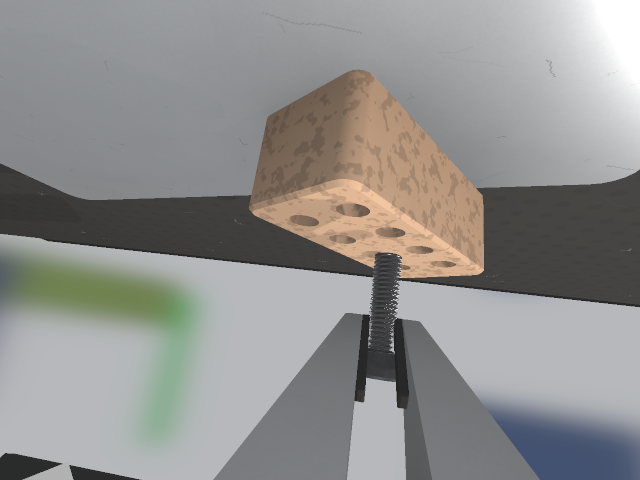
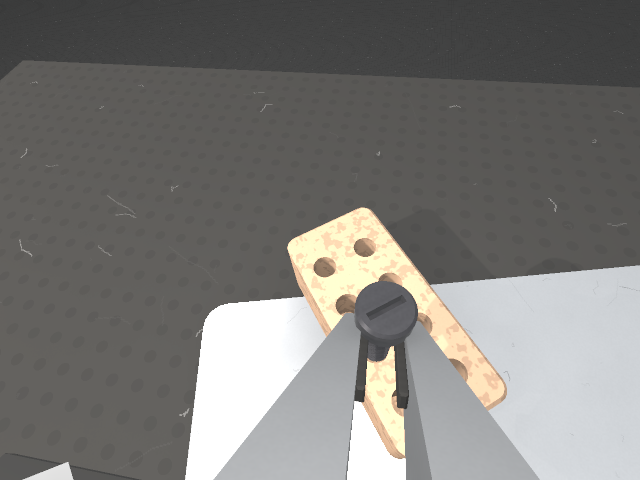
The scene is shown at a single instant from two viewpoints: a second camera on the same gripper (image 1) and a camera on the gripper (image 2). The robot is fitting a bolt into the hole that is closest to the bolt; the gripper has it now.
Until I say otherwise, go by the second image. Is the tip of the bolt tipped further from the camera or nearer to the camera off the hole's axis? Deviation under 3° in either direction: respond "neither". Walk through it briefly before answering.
If it were straight, the bolt would be seen about 16° from end-on
It's seen about 18° from end-on
Its back end leans 18 - 16 = 2° further from the camera, so its tip points nearer to the camera
So: neither
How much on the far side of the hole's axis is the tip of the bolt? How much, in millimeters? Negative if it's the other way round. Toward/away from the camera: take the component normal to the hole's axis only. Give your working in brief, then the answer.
The second image: tip at (375, 349), hole at (374, 349)
The first image: tip at (388, 255), hole at (389, 232)
Let g be the gap along the axis, d the offset away from the second image's camera, and s the offset to the right in the second image
s ≈ 0.3 mm
In the second image it looks 0.1 mm out along the axis: 0.27 g + 0.96 d = 0.1
In the first image it looks 6.7 mm out along the axis: 0.94 g + 0.33 d - 0.06 s = 6.7
Solving: g = 7.9 mm, d = -2.1 mm
So: -2.1
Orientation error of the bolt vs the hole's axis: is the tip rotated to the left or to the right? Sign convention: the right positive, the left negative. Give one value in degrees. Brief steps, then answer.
Tip at (375, 349)
30 mm back along its center line: (385, 312)
If it were straight, that would be at (382, 315)
The difference has a component of 1.9 px to the right
At about 4.14 px/mm, that's 1.9 / 4.14 = 0.5 mm
Its back end leans asin(0.5 / 30) = 1° that way, so its tip points to the left
So: -1
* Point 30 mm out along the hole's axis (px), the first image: (382, 335)
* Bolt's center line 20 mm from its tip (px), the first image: (381, 326)
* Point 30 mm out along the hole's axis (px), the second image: (380, 318)
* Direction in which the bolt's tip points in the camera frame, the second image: [0.05, 0.57, 0.82]
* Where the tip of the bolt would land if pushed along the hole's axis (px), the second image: (374, 356)
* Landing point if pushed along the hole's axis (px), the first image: (390, 230)
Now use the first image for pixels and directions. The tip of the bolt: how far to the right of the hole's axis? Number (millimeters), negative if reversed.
+0.1
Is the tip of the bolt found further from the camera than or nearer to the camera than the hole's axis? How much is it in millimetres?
2.2 mm nearer
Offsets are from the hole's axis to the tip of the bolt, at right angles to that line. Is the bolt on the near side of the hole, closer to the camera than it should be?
Yes
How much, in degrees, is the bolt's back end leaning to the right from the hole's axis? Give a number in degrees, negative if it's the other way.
-1
